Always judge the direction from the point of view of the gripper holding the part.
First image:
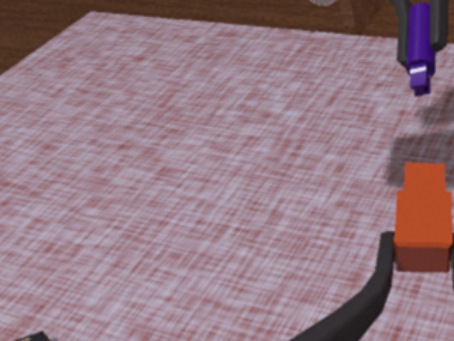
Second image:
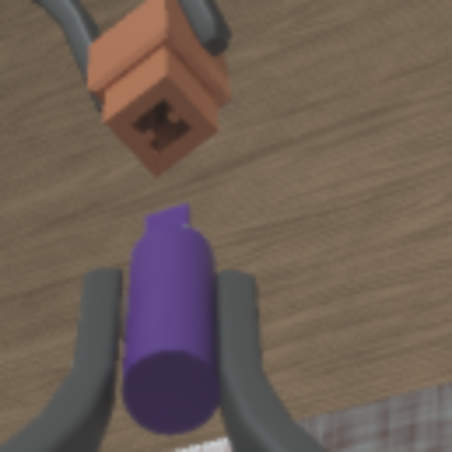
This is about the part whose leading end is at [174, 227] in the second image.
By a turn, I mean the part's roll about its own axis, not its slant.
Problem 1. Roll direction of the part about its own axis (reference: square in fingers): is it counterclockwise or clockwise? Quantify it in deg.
counterclockwise, 20.8 degrees

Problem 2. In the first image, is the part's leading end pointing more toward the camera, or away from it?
toward

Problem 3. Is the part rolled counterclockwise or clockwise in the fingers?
counterclockwise
